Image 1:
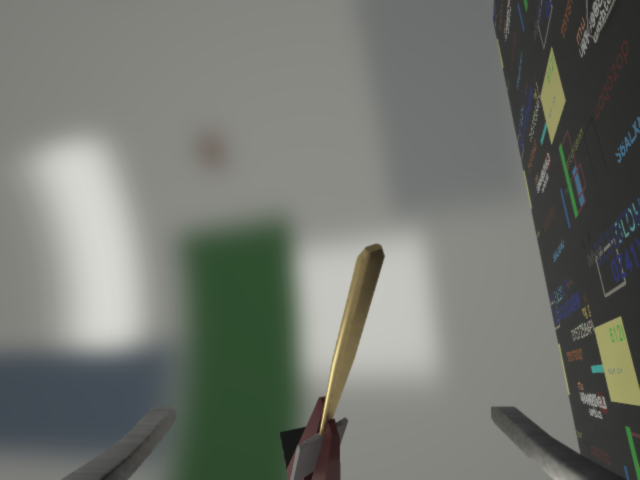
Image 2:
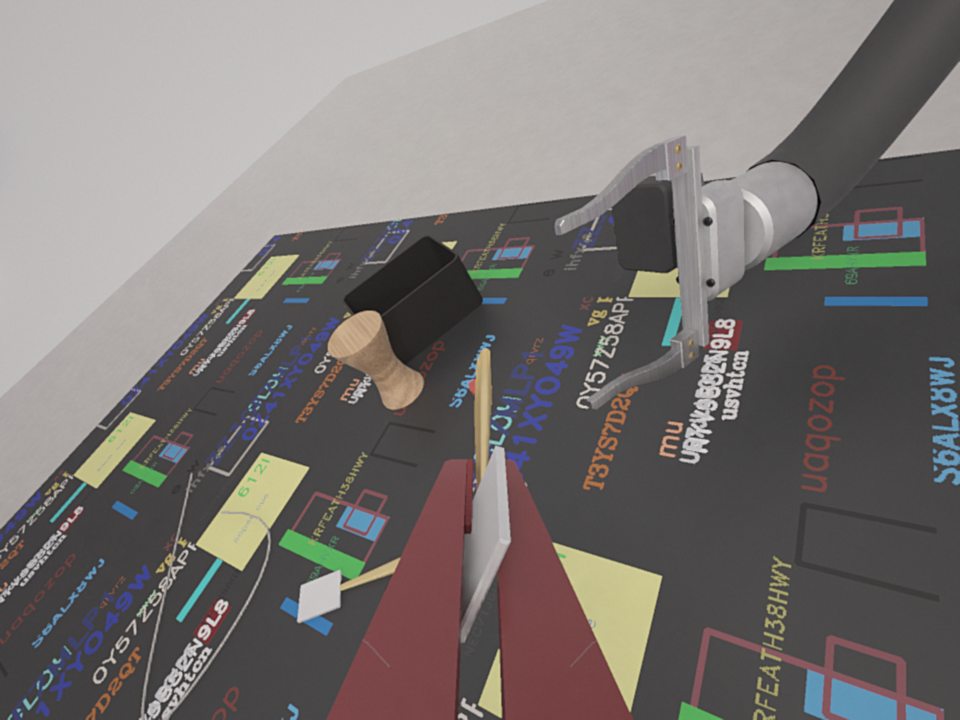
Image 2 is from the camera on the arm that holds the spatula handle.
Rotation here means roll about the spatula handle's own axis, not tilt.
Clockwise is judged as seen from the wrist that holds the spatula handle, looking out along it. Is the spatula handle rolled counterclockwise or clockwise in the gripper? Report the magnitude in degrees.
Clockwise, 19.5 degrees
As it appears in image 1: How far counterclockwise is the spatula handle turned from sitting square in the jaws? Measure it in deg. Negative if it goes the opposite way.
19.5
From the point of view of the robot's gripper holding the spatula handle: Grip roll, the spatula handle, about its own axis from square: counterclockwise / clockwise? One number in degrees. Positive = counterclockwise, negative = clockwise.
-19.5
